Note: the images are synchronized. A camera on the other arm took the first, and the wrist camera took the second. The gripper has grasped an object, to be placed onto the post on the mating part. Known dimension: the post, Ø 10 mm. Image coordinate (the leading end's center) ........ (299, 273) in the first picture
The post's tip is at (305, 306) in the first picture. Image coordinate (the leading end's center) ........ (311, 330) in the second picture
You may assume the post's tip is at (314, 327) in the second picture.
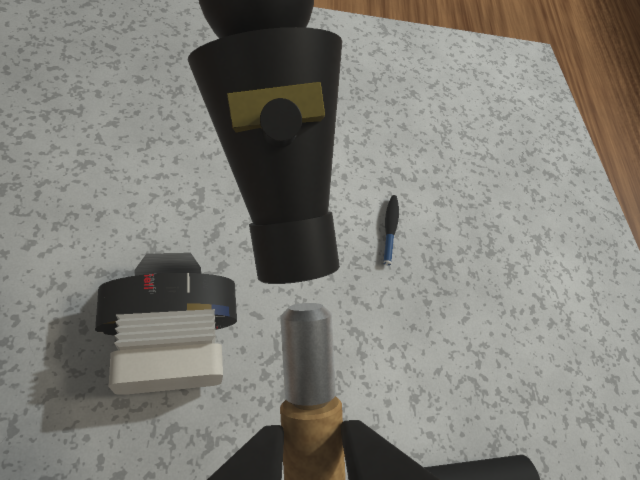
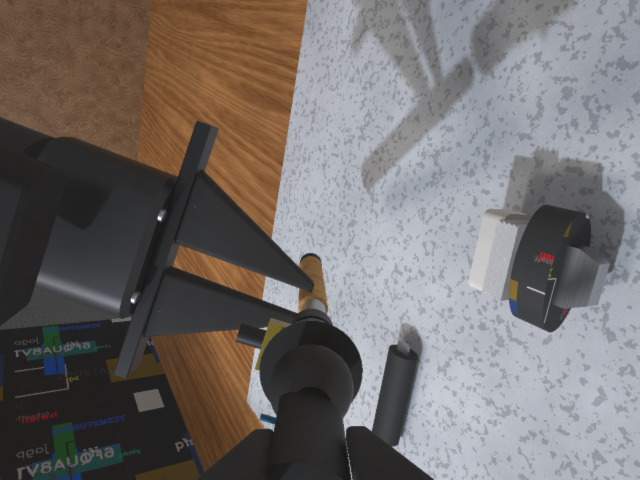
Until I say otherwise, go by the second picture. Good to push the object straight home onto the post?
Not yet. Swing the object's tail end 6 degrees away from the camera, pivoting on its leading end. Shift the object 1.0 mm right and 1.5 mm away from the camera. Then slide it straight on.
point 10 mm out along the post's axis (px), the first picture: (303, 255)
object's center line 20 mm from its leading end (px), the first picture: (283, 168)
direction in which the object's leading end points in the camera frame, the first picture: [0.14, 0.98, 0.13]
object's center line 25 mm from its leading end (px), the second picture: (311, 353)
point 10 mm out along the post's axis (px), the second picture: (314, 337)
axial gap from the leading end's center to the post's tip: 6.8 mm
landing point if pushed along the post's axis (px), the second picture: (311, 323)
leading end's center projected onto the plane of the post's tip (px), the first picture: (300, 308)
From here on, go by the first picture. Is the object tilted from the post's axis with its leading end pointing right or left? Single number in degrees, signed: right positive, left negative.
5
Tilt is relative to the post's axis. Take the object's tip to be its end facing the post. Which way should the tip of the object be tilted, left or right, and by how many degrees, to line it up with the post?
Left, 5 degrees
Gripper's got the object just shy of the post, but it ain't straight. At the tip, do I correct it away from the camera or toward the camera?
Toward
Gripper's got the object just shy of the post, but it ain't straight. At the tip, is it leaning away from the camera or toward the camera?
Away
